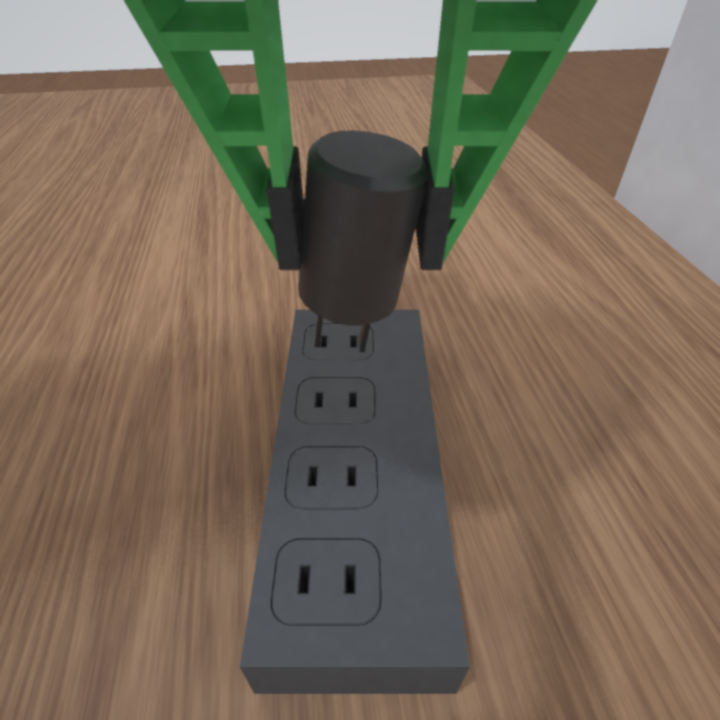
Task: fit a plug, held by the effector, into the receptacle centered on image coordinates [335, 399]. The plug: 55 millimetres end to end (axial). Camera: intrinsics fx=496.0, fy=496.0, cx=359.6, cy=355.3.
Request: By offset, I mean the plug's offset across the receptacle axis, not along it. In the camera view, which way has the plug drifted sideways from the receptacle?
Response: To the right

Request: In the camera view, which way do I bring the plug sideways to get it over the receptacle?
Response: To the left

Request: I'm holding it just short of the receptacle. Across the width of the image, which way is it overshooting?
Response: To the right.

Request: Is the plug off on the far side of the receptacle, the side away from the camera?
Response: No

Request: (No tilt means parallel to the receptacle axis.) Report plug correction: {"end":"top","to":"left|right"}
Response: {"end":"top","to":"left"}

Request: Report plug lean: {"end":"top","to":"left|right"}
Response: {"end":"top","to":"right"}
